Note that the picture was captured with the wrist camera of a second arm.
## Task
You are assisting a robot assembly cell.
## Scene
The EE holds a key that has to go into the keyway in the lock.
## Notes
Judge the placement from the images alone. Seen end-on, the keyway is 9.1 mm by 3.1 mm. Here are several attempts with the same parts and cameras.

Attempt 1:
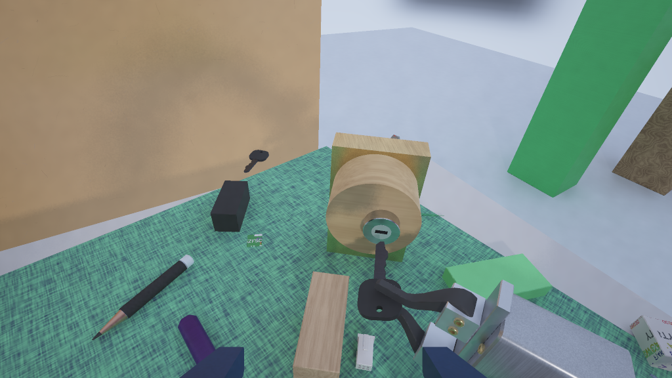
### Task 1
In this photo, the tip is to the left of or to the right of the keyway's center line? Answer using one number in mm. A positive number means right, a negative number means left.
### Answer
1.0

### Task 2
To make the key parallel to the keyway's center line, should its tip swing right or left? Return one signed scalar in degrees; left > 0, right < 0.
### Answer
1

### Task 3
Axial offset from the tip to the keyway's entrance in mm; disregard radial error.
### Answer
11.7 mm

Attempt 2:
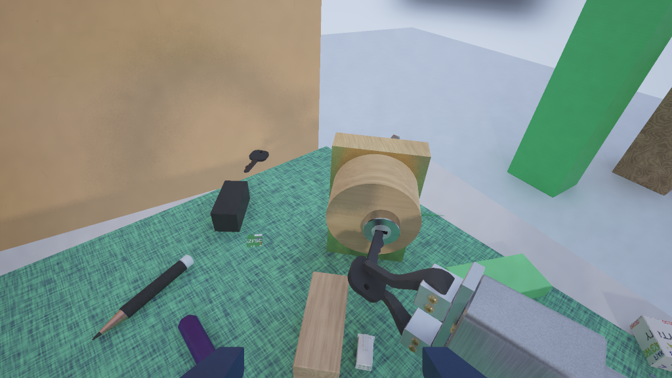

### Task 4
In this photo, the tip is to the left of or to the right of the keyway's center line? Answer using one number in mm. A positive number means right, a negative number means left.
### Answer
-0.2

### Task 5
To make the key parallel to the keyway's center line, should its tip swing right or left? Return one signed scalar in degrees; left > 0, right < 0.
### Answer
9

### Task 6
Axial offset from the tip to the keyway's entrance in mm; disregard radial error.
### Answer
0.4 mm

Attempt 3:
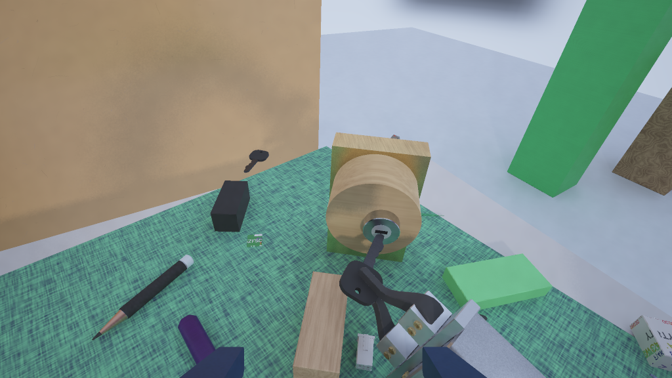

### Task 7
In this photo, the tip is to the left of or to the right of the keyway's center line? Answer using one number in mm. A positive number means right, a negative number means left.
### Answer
0.6

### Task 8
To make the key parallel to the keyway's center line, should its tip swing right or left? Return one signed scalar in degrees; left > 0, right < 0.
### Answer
16

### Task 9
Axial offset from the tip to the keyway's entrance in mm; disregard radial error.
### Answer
1.0 mm

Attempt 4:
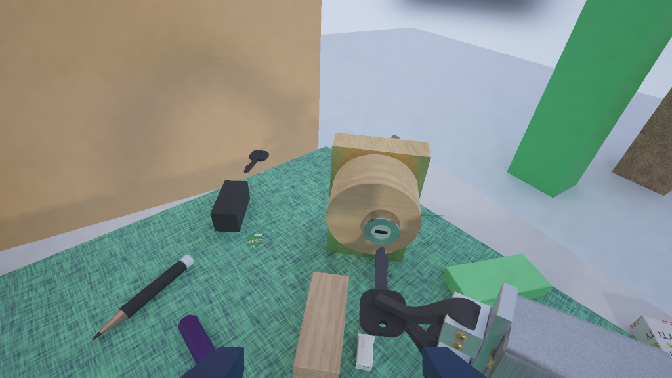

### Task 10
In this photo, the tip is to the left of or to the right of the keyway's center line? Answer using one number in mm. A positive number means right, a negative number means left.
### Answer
0.9

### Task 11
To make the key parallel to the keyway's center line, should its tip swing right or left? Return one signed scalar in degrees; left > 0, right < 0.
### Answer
-2

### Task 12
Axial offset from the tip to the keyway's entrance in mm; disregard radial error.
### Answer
22.9 mm
